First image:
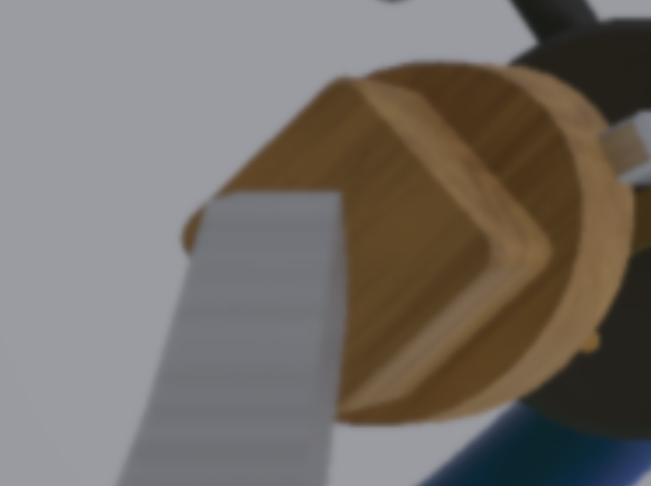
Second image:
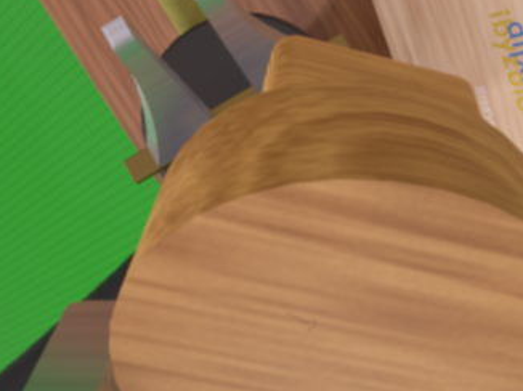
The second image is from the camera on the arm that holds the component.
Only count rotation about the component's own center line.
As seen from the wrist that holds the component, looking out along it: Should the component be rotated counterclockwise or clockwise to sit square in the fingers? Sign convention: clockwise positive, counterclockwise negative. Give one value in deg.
-17
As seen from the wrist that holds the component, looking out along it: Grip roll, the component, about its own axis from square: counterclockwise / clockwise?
Clockwise
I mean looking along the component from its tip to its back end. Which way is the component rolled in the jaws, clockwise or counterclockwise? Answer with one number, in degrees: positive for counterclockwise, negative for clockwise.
17
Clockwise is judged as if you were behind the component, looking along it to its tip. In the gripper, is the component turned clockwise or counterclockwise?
Clockwise
